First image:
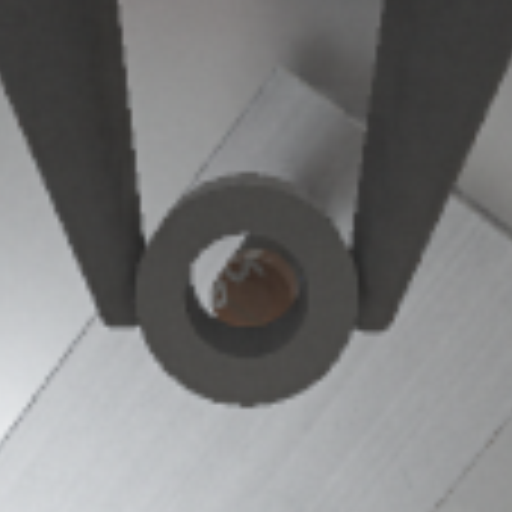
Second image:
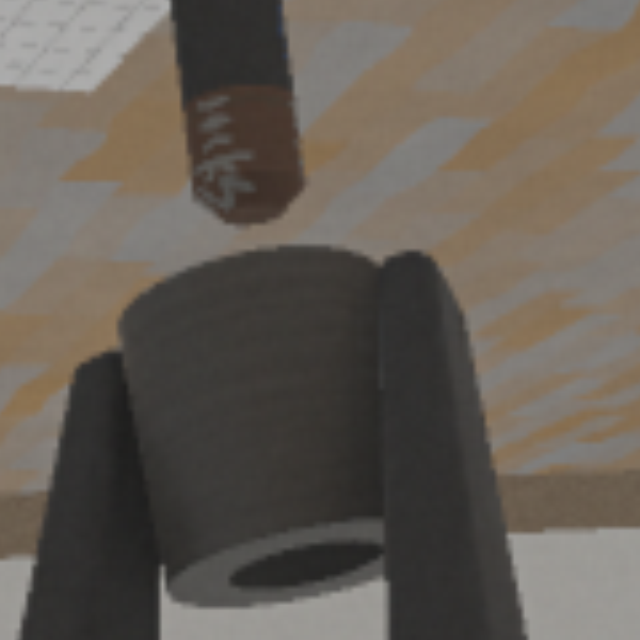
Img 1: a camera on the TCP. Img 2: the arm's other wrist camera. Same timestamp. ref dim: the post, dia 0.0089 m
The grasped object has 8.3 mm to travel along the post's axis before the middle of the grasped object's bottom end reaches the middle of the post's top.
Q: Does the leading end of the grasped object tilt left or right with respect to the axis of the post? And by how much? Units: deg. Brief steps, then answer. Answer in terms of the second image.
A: Leading end at (251, 302)
20 mm back along its center line: (305, 559)
If it were straight, that would be at (284, 567)
The difference has a component of 21.9 px right
At about 13.95 px/mm, that's 21.9 / 13.95 = 1.6 mm
Its tail end leans asin(1.6 / 20) = 5° that way, so its leading end points left
Final answer: left, 5°

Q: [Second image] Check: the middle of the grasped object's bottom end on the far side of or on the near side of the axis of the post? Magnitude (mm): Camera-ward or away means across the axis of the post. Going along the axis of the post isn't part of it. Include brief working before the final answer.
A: The second image: leading end at (251, 302), post at (252, 215)
The first image: leading end at (247, 272), post at (249, 302)
Let g be the gap along the axis, d the offset away from the second image's camera, and s the offset to the right in the second image
s ≈ -0.9 mm
In the second image it looks 6.4 mm out along the axis: 0.95 g + 0.32 d = 6.4
In the first image it looks -2.6 mm out along the axis: 0.21 g + 0.96 d - 0.16 s = -2.6
Solving: g = 8.3 mm, d = -4.7 mm
Final answer: near side, 4.7 mm

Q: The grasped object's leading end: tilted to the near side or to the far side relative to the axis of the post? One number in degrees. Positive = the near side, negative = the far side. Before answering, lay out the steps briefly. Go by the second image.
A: If it were straight, the grasped object would be seen about 74° from end-on
It's seen about 69° from end-on
Its tail end leans 74 - 69 = 5° to the near side, so its leading end points to the far side
Final answer: -5
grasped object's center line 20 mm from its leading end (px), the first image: (246, 295)
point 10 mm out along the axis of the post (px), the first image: (238, 320)
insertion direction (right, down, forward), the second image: [-0.12, -0.97, 0.22]
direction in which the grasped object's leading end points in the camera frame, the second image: [-0.19, -0.93, 0.31]
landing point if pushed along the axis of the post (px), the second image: (237, 197)
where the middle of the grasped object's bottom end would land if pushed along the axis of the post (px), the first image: (255, 259)
